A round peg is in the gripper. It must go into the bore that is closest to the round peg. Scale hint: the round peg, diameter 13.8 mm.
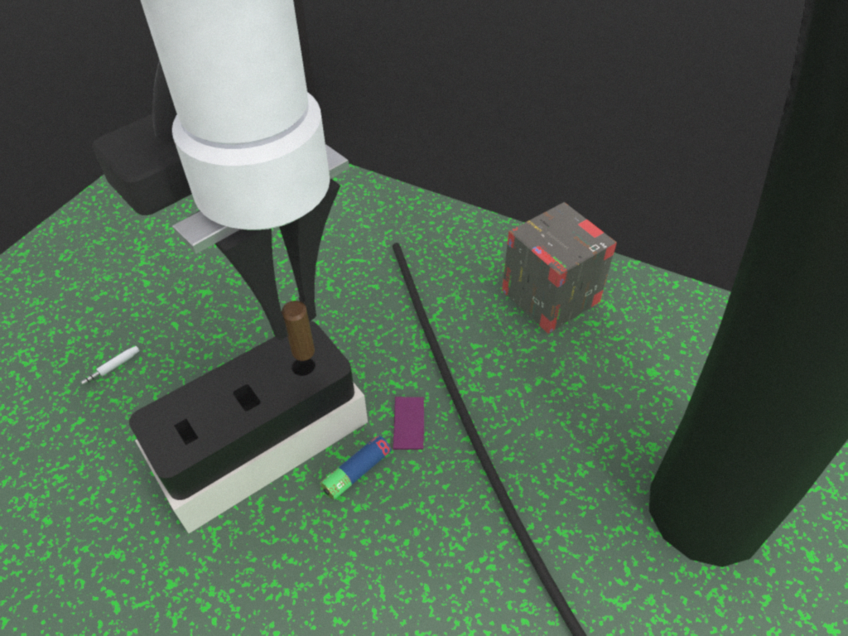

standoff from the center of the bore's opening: 20 mm
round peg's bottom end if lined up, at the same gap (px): (298, 346)
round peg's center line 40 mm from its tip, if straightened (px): (293, 309)
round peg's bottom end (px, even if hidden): (303, 352)

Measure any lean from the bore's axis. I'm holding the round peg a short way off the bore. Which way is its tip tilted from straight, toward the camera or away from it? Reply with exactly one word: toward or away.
away

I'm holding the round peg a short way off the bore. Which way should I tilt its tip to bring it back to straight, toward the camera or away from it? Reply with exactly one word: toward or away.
toward

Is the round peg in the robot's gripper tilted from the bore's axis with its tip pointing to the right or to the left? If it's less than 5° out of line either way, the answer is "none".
none
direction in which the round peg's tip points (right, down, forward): [-0.02, 0.55, 0.83]
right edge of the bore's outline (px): (314, 363)
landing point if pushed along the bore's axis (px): (308, 371)
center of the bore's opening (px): (303, 365)
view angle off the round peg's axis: 32°
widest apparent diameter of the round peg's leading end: 17 px
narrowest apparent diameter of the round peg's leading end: 14 px
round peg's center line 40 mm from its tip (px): (295, 315)

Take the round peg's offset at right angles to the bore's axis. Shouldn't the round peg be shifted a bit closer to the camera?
No

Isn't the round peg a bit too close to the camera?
Yes
